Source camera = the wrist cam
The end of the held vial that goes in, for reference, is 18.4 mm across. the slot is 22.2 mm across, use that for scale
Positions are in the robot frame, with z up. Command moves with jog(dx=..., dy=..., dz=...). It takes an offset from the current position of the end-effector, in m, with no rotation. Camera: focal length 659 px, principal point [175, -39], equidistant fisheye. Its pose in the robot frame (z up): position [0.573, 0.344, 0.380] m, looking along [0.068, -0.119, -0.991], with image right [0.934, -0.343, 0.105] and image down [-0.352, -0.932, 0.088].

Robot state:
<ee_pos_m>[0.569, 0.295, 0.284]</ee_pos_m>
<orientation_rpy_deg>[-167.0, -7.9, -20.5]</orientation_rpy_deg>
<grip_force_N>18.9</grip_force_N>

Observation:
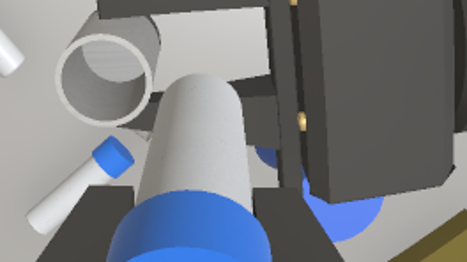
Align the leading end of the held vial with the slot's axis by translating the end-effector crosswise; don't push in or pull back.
jog(dx=-0.024, dy=0.007, dz=-0.003)

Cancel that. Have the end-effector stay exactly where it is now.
jog(dx=0.000, dy=0.000, dz=0.000)
